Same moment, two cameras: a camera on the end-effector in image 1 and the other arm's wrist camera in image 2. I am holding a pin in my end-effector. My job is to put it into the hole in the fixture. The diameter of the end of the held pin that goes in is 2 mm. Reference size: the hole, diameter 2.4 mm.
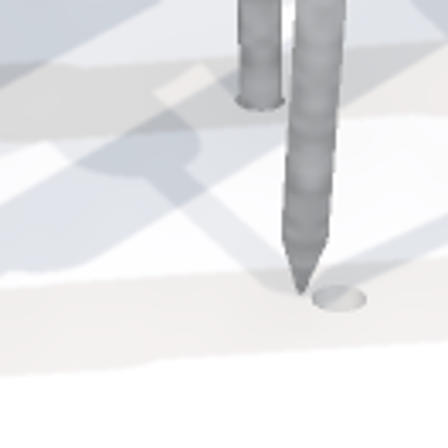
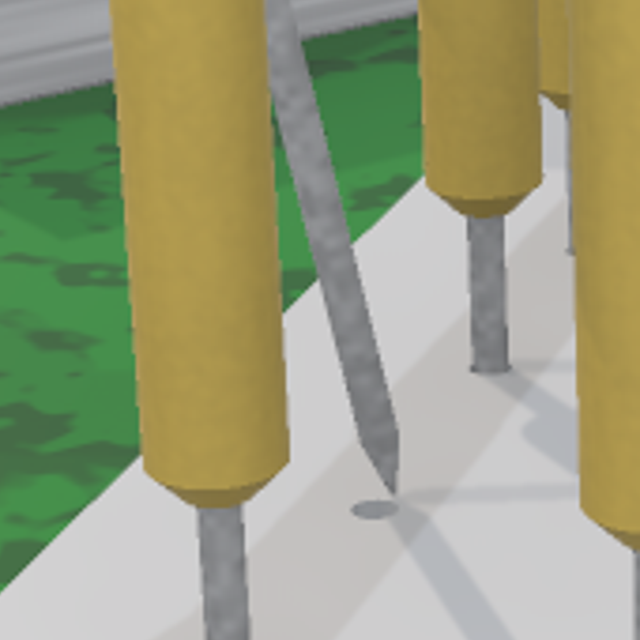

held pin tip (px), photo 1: x=300, y=292
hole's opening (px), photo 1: x=339, y=298
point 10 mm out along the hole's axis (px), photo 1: x=342, y=83
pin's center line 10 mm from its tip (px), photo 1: x=314, y=101
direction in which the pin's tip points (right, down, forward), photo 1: [-0.11, 0.65, 0.75]
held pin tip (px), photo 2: x=394, y=494
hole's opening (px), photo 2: x=374, y=509
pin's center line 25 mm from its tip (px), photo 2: x=274, y=23
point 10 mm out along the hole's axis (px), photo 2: x=366, y=323
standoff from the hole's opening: 0.2 mm
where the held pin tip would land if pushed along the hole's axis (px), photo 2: x=394, y=497
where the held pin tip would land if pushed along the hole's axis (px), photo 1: x=300, y=295

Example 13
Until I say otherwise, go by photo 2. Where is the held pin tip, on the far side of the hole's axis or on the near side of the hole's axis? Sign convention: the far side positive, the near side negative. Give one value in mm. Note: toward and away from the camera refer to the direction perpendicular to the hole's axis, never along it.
1.3

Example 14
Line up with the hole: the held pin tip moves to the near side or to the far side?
near side

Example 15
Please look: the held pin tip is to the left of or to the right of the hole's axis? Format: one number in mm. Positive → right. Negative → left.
1.0

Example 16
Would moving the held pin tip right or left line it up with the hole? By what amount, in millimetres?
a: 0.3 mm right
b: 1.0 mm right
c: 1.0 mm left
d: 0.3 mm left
c

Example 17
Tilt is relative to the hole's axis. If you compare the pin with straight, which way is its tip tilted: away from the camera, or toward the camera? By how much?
Toward the camera, 3 degrees

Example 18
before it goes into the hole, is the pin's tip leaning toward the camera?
yes

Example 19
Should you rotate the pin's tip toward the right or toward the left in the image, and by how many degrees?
Toward the left, 11°
